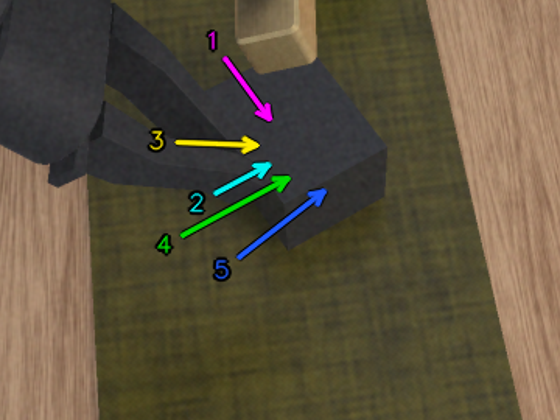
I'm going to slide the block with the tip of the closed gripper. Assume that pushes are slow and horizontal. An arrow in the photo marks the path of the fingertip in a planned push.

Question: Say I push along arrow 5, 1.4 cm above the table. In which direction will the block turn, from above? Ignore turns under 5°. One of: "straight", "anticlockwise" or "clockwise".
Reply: anticlockwise
